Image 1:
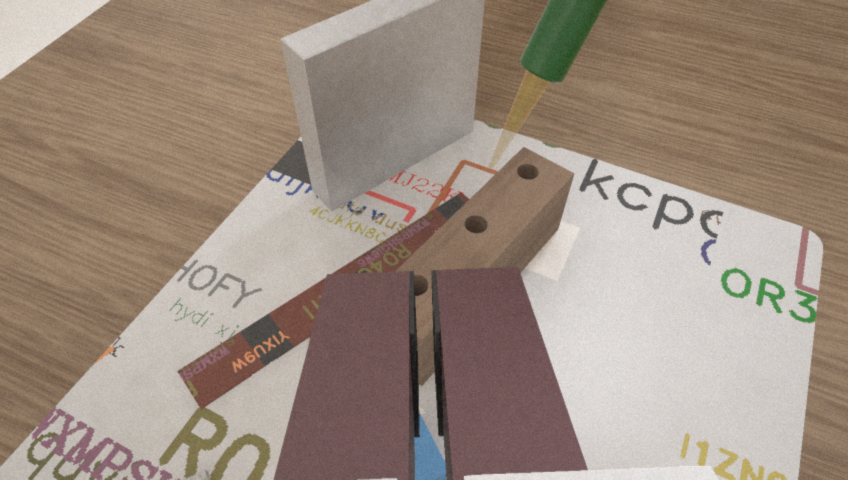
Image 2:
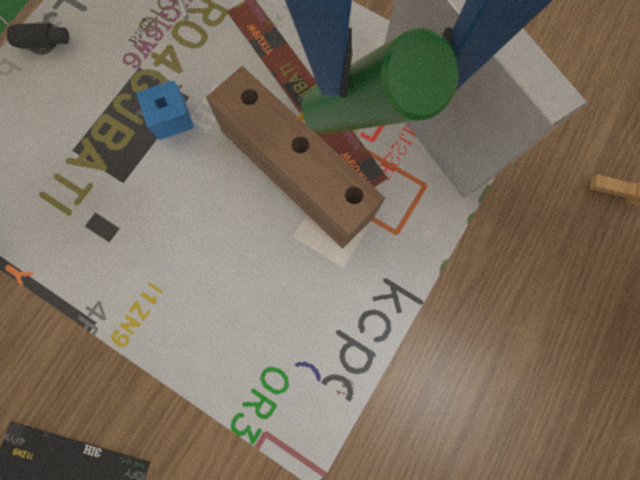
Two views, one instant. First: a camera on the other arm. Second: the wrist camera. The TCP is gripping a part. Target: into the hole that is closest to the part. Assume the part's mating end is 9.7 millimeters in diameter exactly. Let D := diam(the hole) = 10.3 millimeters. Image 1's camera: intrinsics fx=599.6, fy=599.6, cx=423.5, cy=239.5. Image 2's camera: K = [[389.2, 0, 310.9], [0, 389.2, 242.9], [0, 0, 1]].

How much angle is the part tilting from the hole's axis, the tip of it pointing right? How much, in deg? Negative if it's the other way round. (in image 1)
-19
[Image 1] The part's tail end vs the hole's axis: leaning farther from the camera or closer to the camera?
farther
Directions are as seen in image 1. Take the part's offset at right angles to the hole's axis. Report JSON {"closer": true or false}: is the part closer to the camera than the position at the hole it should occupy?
{"closer": false}
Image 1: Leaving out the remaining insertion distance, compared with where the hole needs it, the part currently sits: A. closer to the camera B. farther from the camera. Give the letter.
B
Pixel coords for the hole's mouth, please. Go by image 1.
(476, 224)
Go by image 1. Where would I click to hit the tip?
(490, 167)
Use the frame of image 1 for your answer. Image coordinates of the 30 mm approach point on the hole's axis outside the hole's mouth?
(481, 176)
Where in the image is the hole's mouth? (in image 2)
(300, 144)
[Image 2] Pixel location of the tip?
(298, 118)
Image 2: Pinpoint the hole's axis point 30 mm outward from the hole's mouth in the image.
(298, 116)
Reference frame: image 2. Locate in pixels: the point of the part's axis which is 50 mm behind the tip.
(331, 106)
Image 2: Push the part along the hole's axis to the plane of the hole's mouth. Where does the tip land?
(300, 150)
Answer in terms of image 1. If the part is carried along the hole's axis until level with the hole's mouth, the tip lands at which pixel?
(483, 223)
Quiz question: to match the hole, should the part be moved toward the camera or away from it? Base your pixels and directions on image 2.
Away from it
